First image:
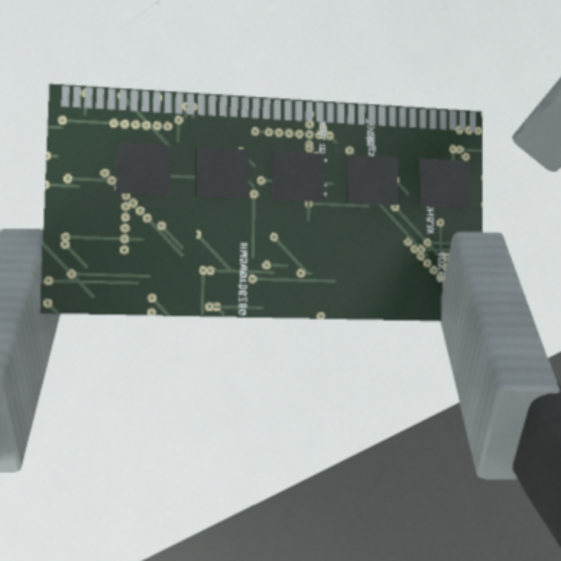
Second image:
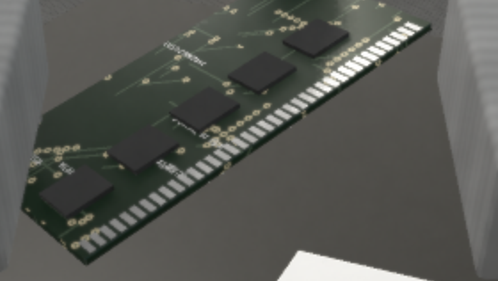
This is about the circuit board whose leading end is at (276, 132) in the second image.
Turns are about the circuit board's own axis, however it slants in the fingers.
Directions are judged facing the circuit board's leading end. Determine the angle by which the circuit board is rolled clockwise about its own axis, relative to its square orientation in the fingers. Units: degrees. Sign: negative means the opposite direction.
-12
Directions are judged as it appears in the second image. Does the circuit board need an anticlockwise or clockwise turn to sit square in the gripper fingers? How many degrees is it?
clockwise, 12°
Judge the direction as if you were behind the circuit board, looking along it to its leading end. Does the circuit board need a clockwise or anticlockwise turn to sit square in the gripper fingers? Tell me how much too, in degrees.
anticlockwise, 12°
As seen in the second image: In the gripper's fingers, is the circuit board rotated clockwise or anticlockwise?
anticlockwise
